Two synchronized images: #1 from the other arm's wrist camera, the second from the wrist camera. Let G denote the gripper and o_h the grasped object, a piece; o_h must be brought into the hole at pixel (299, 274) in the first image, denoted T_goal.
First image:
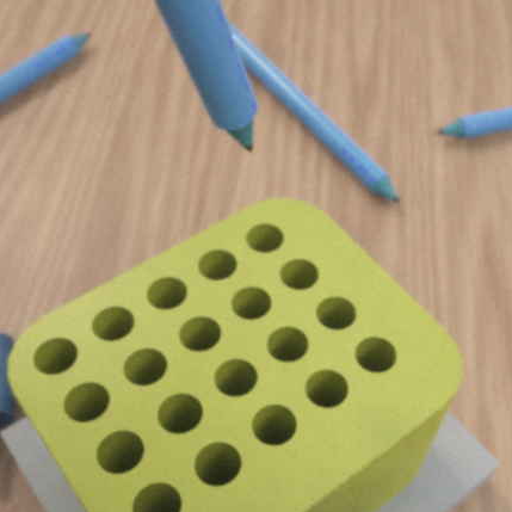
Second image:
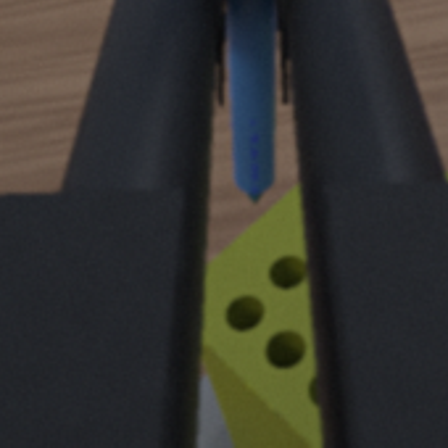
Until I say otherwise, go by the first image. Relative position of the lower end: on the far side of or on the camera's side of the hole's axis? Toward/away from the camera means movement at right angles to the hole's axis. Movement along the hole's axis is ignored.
Far side
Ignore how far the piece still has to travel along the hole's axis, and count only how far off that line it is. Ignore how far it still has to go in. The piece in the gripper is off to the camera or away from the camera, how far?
Away from the camera, 1.5 mm.
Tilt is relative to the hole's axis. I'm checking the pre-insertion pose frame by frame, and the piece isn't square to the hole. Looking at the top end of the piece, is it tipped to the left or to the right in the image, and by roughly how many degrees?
To the left, about 12.4°
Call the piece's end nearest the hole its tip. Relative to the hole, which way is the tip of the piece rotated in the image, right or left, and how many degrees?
Right, 12.4 degrees
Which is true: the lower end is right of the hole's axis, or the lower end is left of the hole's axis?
Left
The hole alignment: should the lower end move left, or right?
Right
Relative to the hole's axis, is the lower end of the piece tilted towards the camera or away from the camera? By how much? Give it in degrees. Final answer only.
Away, 9.2 degrees
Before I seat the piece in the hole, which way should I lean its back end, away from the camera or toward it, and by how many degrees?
Away from the camera, by 9.2 degrees.
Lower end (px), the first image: [250, 150]
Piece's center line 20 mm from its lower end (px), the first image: [210, 55]
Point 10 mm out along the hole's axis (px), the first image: [300, 241]
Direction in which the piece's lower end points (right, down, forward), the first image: [0.16, 0.36, 0.92]
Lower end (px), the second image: [255, 202]
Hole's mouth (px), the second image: [287, 272]
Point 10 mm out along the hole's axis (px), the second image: [278, 239]
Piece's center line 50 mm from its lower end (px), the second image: [251, 31]
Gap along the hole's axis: 31.1 mm
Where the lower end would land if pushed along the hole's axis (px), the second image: [286, 309]
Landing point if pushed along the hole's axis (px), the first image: [258, 268]
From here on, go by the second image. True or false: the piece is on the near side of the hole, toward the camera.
True
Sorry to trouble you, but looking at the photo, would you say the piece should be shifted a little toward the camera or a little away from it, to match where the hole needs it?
away
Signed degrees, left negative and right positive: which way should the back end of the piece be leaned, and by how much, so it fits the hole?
-7.7°
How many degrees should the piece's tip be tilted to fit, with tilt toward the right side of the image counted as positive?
7.7°
